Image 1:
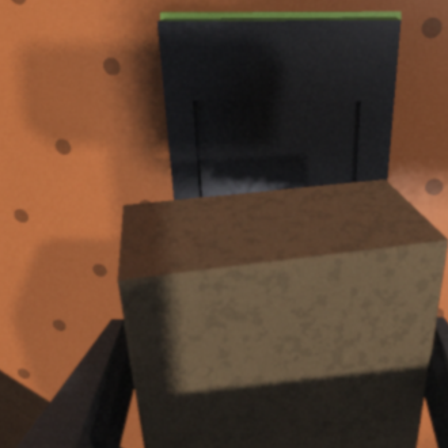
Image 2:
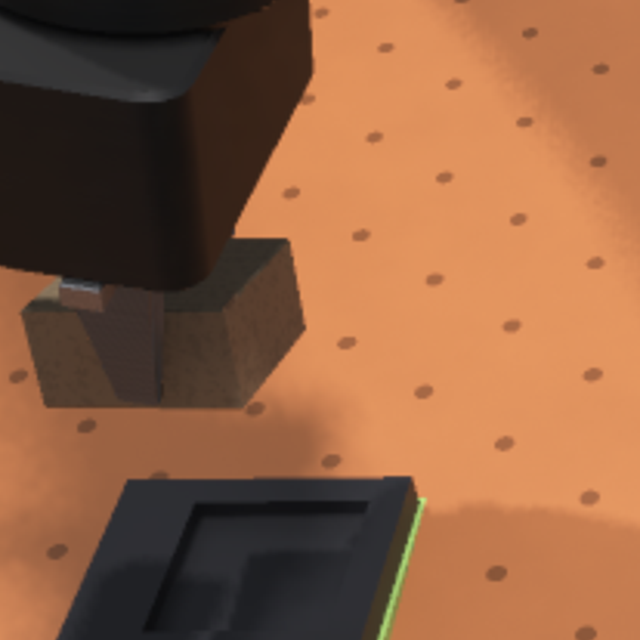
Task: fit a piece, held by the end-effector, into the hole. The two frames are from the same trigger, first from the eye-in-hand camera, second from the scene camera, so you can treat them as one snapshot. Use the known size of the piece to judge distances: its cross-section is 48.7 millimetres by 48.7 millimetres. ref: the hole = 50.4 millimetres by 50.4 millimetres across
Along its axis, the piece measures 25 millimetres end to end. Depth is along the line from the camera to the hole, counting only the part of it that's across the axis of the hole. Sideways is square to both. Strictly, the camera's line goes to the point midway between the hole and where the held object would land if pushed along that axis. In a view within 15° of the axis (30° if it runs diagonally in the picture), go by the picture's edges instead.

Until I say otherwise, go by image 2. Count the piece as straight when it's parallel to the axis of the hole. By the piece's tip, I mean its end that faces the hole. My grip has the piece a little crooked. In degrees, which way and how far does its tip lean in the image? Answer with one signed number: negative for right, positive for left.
9°
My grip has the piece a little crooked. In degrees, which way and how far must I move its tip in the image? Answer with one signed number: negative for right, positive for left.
-9°
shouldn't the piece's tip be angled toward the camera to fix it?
no
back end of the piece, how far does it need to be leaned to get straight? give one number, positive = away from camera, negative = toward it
-13°
